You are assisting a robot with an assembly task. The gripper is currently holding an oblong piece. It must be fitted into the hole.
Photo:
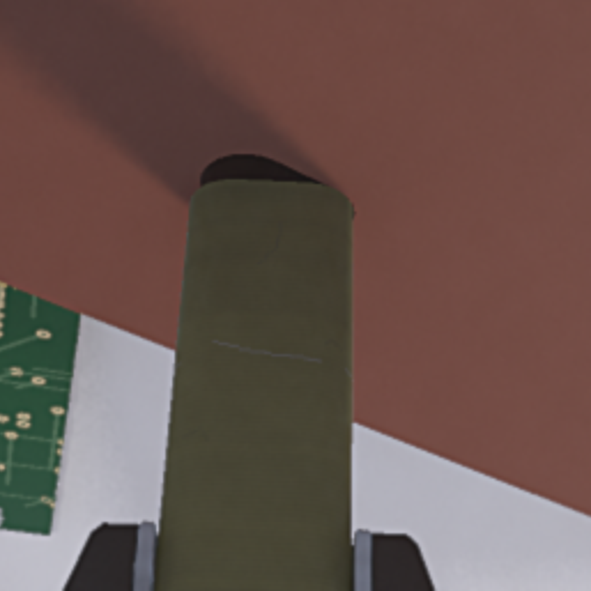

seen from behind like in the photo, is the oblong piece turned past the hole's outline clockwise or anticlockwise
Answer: anticlockwise
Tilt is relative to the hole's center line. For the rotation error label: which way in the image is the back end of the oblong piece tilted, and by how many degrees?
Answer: Right, 2°
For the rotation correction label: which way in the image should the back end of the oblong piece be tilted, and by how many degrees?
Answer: Left, 2°
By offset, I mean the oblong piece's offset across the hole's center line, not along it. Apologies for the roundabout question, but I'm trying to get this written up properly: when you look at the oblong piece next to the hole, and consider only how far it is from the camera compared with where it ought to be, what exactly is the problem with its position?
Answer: It's too far from the camera
